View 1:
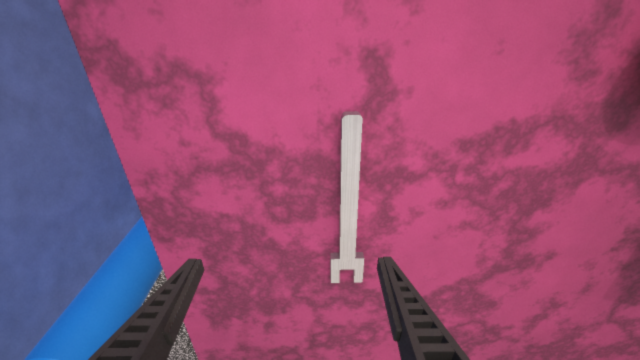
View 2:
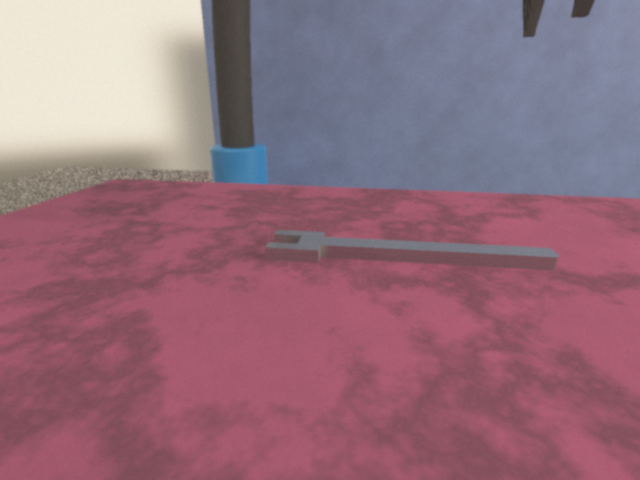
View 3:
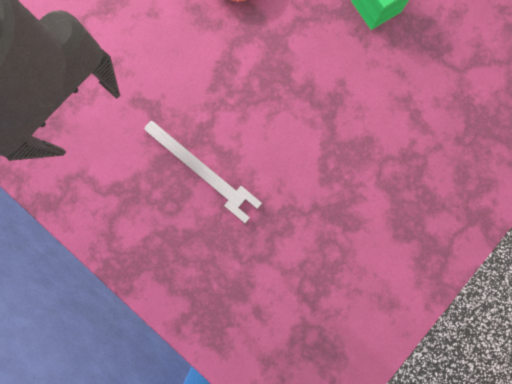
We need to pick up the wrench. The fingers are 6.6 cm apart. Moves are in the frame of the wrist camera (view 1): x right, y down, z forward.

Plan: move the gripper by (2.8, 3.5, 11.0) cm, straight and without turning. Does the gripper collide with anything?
No

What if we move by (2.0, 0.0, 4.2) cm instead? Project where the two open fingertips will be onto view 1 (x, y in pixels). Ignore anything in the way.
(273, 240) and (399, 239)

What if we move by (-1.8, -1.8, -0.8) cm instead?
(143, 219) and (330, 217)

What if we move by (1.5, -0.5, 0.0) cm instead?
(244, 250) and (417, 248)

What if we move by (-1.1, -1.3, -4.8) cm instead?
(63, 267) and (368, 264)

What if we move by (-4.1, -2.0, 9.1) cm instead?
(196, 197) and (291, 196)

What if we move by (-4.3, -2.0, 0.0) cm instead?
(89, 211) and (264, 209)

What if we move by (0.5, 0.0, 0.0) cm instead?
(216, 264) and (389, 262)

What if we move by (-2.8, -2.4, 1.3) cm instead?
(149, 197) and (305, 196)
